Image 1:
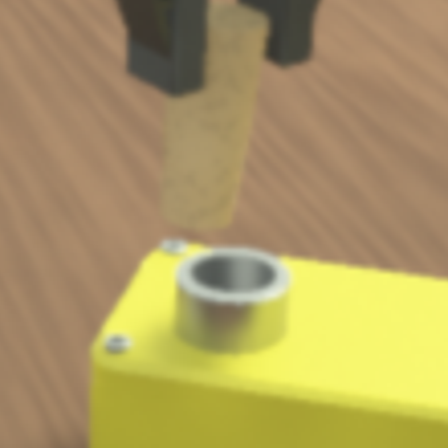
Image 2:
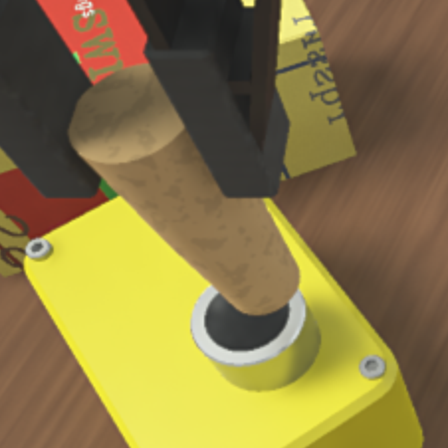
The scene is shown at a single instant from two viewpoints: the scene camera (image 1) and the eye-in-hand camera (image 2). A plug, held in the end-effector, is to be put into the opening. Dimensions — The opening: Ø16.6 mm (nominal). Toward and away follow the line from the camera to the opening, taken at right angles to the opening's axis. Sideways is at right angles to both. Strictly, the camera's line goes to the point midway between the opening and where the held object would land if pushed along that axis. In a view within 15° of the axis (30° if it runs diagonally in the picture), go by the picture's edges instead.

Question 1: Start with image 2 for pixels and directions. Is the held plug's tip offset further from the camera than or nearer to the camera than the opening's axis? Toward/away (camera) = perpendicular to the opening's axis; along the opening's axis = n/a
nearer

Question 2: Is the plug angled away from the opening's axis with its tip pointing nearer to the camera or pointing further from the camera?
nearer

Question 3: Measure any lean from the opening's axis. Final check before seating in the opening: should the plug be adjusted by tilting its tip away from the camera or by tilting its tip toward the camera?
It should be adjusted by tilting its tip 3° away from the camera.

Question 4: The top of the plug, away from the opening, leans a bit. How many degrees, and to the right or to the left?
5° to the left

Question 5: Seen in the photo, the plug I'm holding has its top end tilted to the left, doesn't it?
Yes
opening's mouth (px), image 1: (233, 273)
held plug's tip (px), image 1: (195, 215)
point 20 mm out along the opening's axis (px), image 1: (237, 177)
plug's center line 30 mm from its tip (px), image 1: (214, 61)
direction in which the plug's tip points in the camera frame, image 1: [-0.10, 0.90, 0.43]
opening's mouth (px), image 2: (247, 314)
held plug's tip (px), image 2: (264, 282)
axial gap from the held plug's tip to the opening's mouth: 13.6 mm
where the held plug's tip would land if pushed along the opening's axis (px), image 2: (288, 322)
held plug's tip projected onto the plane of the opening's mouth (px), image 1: (193, 281)

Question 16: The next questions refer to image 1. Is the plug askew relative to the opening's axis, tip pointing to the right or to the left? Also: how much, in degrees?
left, 5°

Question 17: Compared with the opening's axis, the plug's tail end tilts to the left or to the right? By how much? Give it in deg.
right, 5°
